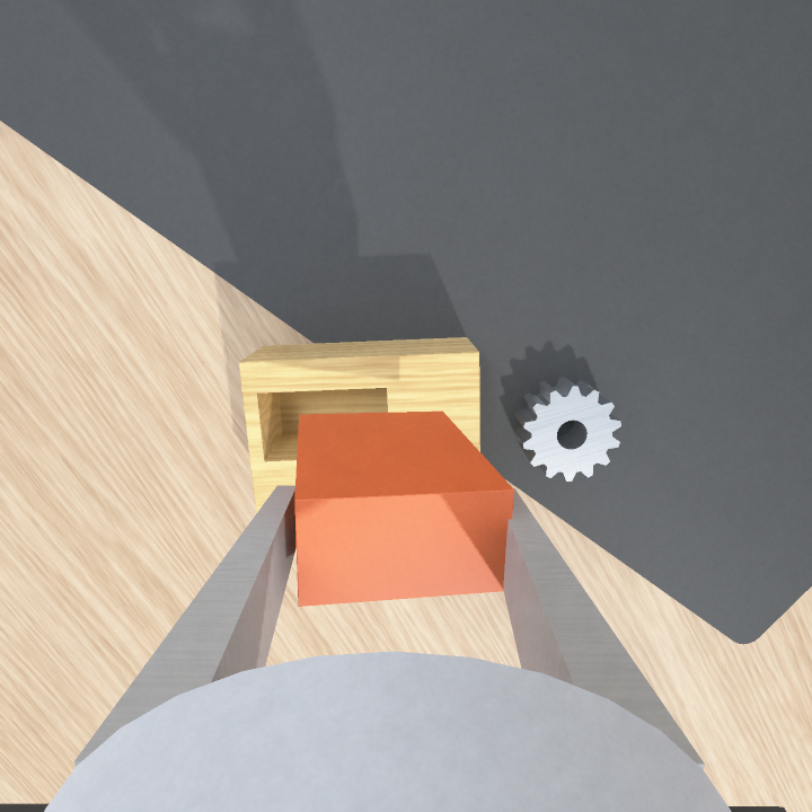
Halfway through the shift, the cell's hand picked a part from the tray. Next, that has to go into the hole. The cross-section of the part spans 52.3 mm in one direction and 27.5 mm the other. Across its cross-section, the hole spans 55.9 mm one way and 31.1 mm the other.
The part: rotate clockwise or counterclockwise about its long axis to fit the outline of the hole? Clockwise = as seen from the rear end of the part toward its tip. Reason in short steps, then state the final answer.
Across its tip, its midline runs from (300, 451) to (441, 446)
Matched to the hole, that would run from (300, 455) to (441, 442)
So it's rolled about 3° clockwise
So: counterclockwise
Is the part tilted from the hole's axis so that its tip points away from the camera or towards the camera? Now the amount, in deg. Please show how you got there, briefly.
Tip at (372, 448)
50 mm back along its center line: (390, 501)
If it were straight, that would be at (364, 503)
The difference has a component of 8.0 px towards the camera
At about 3.24 px/mm, that's 8.0 / 3.24 = 2.5 mm
Its rear end leans asin(2.5 / 50) = 3° that way, so its tip points away from the camera
So: 3 degrees away
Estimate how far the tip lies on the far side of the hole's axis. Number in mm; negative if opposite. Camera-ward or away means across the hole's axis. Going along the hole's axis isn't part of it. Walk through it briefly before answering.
Tip at (372, 448), hole at (324, 425)
Gap along the axis ≈ 41.1 mm
Pushed straight in, it lands at (376, 419)
Its miss has a component of 20.2 px towards the camera
Scale that way ≈ 2.2 px/mm
Offset = 20.2 / 2.2 = 9.2 mm
So: -9.2
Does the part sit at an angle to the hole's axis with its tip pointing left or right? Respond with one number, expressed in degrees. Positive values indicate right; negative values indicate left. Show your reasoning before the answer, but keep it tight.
Tip at (372, 448)
50 mm back along its center line: (390, 501)
If it were straight, that would be at (364, 503)
The difference has a component of 24.4 px right
At about 3.47 px/mm, that's 24.4 / 3.47 = 7.0 mm
Its rear end leans asin(7.0 / 50) = 8° that way, so its tip points left
So: -8
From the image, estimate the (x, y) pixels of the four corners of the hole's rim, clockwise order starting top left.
(256, 393), (386, 387), (390, 456), (264, 461)
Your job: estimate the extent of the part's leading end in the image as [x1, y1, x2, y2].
[299, 410, 442, 486]
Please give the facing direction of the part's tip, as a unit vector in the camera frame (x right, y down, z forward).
[-0.16, -0.26, 0.95]
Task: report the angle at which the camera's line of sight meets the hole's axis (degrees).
17
